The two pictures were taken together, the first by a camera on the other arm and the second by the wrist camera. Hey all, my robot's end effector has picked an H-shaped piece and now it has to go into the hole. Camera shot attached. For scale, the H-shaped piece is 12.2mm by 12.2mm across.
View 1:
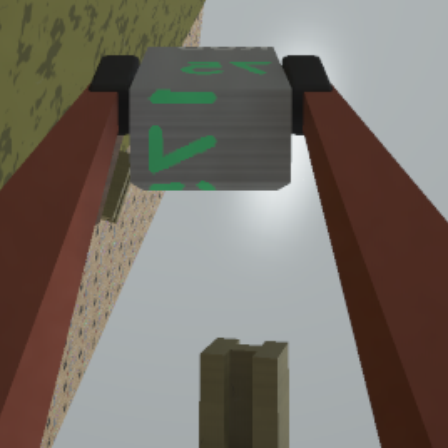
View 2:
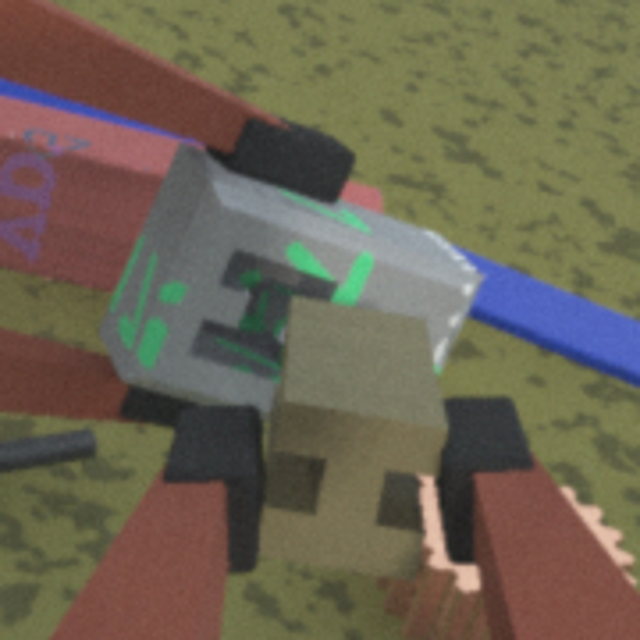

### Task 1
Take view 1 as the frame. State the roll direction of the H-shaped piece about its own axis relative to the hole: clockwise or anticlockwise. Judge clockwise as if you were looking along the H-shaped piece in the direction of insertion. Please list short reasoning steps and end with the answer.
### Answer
Across its tip, its midline runs from [209, 345] to [283, 350]
Matched to the hole, that would run from [208, 347] to [283, 348]
So it's rolled about 13° anticlockwise
=> anticlockwise

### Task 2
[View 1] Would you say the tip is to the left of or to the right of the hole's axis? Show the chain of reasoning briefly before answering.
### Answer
Tip at [245, 347], hole at [210, 169]
Gap along the axis ≈ 28.6 mm
Pushed straight in, it lands at [246, 175]
Its miss has a component of 36.3 px to the right
Scale that way ≈ 6.2 px/mm
Offset = 36.3 / 6.2 = 5.9 mm
=> right

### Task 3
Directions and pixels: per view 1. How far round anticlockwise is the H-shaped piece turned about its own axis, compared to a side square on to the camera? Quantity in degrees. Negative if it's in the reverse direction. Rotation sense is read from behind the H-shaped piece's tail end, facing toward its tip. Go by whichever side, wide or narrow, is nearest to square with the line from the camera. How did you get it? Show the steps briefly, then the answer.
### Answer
Across its tip, its midline runs from [209, 345] to [283, 350]
Square to the camera, that would run from [208, 346] to [283, 348]
So it's rolled about 11° anticlockwise
=> 11

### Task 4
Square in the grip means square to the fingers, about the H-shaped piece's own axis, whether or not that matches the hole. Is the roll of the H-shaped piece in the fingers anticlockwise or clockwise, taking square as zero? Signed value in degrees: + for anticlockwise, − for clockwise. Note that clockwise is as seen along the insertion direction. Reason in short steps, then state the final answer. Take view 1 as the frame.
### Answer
Across its tip, its midline runs from [209, 345] to [283, 350]
Square in the fingers, that would run from [211, 343] to [281, 351]
So it's rolled about 12° clockwise
=> -12

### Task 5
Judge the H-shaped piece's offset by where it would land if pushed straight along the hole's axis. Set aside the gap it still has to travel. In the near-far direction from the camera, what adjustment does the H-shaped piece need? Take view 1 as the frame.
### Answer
Move it farther from the camera.

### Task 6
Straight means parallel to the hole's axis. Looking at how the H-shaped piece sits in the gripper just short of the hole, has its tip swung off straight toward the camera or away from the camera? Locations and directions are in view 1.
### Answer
Its tip has swung 19° away from the camera.
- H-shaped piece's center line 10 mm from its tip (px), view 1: [245, 416]
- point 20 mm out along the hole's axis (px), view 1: [210, 288]
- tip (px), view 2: [346, 371]
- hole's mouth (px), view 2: [264, 318]
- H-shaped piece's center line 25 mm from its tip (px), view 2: [350, 470]
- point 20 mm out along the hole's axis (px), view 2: [318, 395]
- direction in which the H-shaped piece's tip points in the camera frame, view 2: [-0.04, -0.21, 0.98]
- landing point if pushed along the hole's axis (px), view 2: [263, 263]

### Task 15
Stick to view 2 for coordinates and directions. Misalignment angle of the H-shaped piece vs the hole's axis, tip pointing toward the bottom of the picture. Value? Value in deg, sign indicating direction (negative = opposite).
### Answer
7

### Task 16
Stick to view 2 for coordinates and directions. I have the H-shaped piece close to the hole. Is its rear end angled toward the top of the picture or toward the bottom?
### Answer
Top
